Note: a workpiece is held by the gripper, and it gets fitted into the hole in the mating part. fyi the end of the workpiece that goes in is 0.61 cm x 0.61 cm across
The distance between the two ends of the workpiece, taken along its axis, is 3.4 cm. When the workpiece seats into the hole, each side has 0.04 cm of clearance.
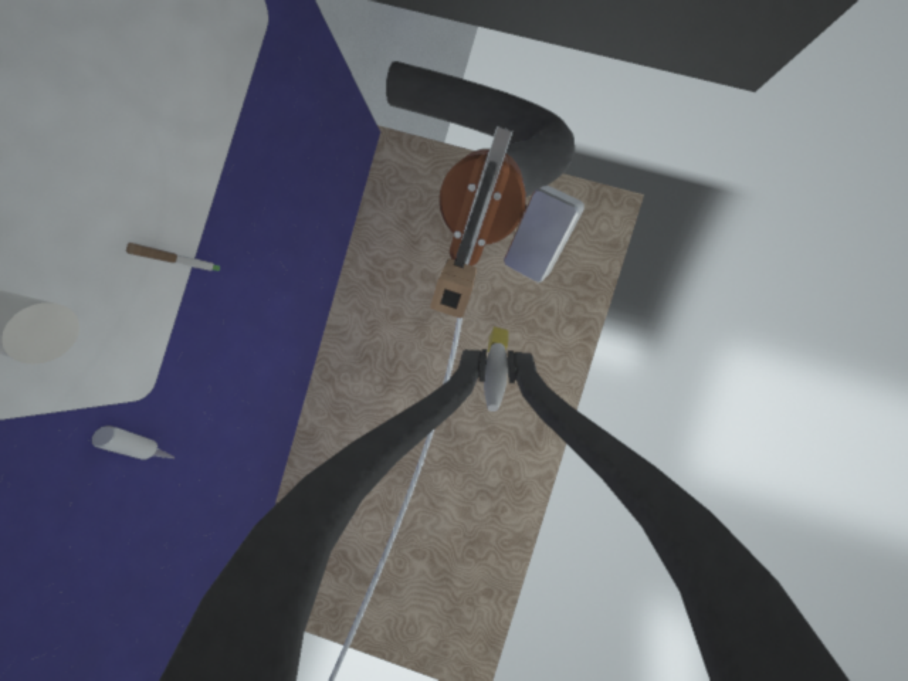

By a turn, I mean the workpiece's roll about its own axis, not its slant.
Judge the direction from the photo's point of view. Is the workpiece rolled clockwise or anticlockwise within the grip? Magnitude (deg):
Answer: Clockwise, 15 degrees
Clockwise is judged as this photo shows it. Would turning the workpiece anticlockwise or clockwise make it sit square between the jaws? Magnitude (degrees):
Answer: Anticlockwise, 15 degrees
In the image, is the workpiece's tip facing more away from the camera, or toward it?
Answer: Away
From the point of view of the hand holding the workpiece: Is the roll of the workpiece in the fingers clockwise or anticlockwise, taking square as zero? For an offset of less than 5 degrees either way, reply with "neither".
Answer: Clockwise
